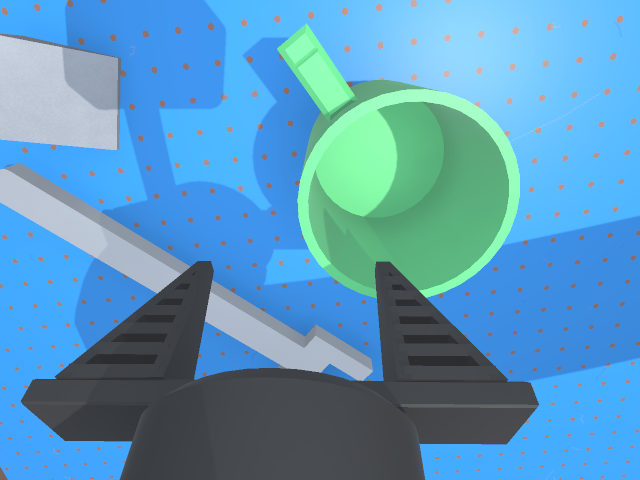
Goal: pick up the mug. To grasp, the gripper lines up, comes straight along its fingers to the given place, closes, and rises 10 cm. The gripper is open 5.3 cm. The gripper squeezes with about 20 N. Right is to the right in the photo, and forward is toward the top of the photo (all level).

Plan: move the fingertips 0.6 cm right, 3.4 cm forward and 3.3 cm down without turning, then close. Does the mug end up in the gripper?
Yes

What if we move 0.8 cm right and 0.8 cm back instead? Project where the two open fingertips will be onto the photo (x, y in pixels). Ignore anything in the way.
[239, 288] and [398, 289]

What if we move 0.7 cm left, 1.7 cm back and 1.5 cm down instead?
[209, 288] and [349, 289]
